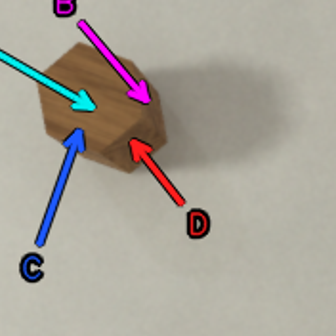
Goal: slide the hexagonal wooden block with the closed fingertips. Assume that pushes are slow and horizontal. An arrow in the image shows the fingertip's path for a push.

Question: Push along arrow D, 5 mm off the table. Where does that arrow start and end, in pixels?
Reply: From (181, 202) to (133, 142)

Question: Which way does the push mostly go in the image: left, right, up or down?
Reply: up

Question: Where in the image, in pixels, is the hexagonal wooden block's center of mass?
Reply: (106, 112)

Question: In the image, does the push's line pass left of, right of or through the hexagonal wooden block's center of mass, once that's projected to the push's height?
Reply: Through it

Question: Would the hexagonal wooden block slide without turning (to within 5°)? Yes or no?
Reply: Yes
